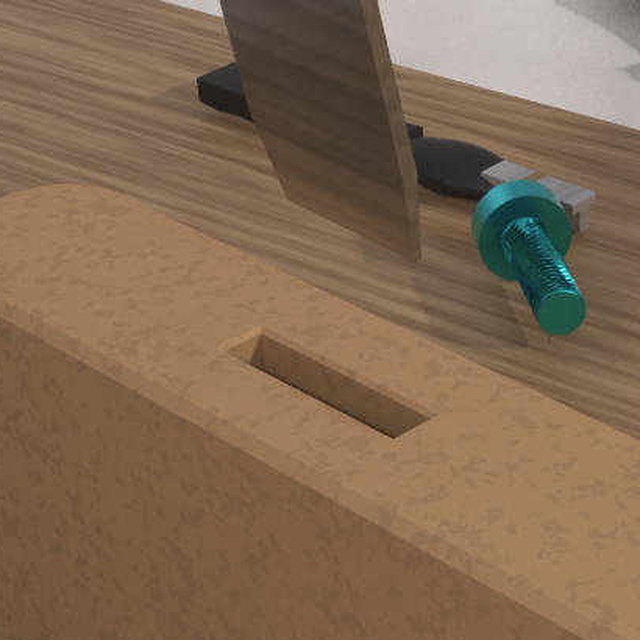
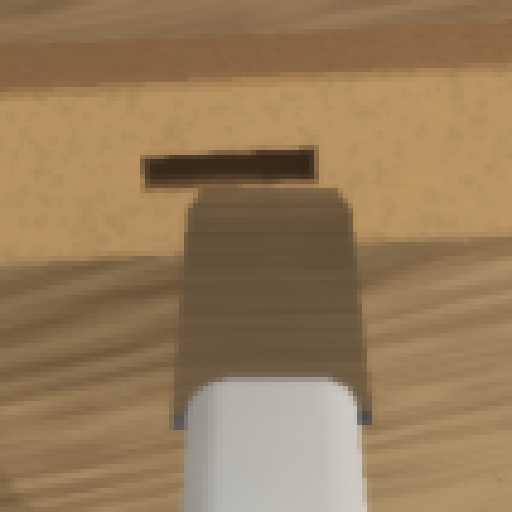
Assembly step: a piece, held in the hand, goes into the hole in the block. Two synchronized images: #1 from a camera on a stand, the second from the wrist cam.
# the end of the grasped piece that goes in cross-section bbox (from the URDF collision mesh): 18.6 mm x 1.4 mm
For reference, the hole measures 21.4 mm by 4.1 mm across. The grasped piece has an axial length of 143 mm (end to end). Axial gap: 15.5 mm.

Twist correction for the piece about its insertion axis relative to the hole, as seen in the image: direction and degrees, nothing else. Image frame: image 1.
counterclockwise 2°

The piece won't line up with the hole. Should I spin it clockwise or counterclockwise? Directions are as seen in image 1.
Spin it 2° counterclockwise.
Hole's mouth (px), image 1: x=324, y=379
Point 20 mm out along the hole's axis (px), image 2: x=225, y=203
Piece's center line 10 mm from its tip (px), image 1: x=325, y=119
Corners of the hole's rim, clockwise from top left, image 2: x=139, y=157, x=314, y=148, x=315, y=181, x=141, y=190
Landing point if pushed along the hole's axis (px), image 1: x=367, y=398

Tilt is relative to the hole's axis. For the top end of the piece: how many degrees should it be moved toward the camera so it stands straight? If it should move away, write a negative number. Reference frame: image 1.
-6°

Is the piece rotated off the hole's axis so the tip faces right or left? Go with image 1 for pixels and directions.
Right

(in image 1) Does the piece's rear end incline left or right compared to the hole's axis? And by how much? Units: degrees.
Left, 8°
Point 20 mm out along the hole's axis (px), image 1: x=303, y=159

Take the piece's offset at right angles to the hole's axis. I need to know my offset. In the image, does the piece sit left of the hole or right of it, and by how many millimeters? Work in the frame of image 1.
Right of it, 3.3 mm

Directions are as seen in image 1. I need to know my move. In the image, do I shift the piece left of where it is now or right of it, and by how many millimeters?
Left of it, 3.3 mm

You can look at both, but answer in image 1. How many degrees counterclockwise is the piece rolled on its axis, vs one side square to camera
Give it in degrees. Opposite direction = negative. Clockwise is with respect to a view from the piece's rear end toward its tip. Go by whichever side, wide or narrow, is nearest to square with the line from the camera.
32
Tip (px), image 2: x=268, y=191
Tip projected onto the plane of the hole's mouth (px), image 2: x=268, y=165

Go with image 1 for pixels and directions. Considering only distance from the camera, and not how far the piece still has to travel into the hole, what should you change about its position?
Move it farther from the camera
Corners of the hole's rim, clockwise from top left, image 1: x=222, y=346, x=260, y=328, x=431, y=414, x=393, y=434
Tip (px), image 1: x=352, y=228
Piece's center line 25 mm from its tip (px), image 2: x=270, y=278
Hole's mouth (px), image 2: x=228, y=169

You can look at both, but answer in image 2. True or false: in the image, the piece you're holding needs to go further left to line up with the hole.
True

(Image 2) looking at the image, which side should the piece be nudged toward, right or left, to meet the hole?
left
